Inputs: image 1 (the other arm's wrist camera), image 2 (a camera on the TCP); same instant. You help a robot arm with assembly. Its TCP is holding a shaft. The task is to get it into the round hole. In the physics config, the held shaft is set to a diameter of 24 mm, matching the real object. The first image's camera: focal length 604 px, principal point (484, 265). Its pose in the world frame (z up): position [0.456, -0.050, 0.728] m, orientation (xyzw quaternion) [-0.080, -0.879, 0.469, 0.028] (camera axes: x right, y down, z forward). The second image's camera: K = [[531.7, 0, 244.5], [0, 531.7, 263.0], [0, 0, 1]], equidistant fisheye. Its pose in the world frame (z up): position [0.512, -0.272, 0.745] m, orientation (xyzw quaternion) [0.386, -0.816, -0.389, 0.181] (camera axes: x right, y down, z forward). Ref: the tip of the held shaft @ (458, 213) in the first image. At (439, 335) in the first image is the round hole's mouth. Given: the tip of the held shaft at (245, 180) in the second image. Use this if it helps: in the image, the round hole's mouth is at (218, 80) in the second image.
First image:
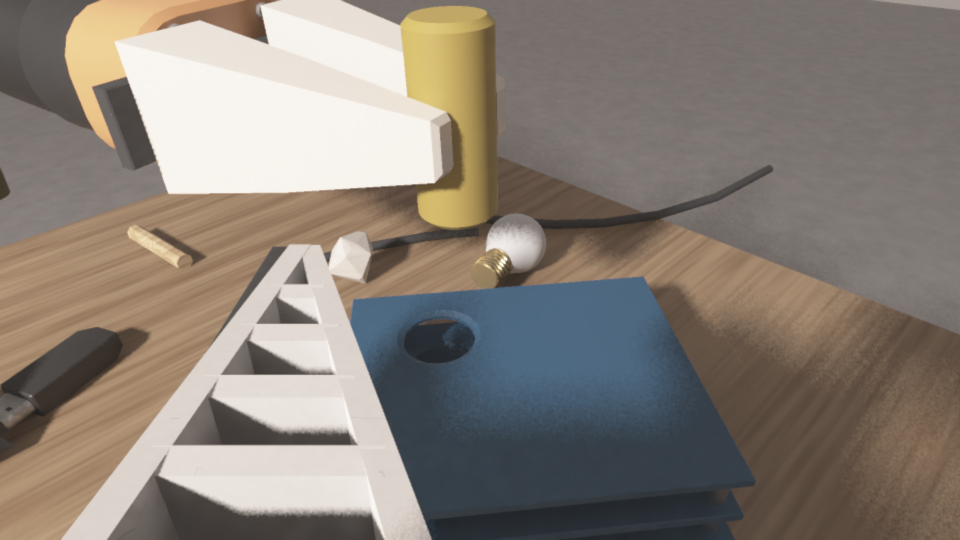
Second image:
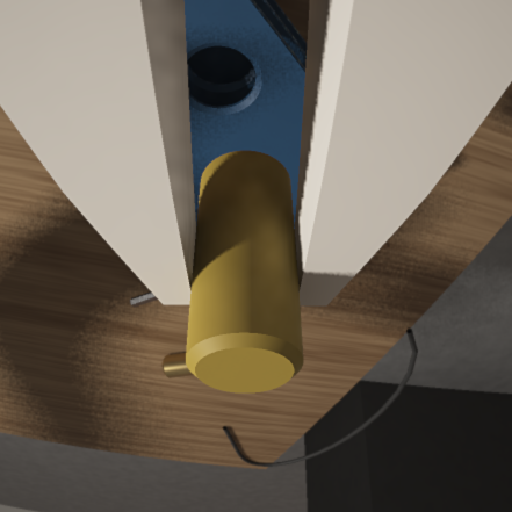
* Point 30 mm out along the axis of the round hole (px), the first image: (432, 261)
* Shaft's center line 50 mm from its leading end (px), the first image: (448, 42)
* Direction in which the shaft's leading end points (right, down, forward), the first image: [0.03, 0.83, 0.56]
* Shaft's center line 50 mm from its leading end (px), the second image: (244, 343)
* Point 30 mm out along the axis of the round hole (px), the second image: (214, 135)
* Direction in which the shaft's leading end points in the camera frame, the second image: [0.01, -0.78, 0.63]
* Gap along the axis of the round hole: 0.0438 m
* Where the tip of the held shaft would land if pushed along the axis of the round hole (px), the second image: (246, 92)
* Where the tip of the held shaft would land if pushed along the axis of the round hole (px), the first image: (465, 324)

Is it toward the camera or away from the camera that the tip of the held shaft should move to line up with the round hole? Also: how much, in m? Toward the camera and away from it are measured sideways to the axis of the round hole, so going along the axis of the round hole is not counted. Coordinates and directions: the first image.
Toward, 0.0045 m
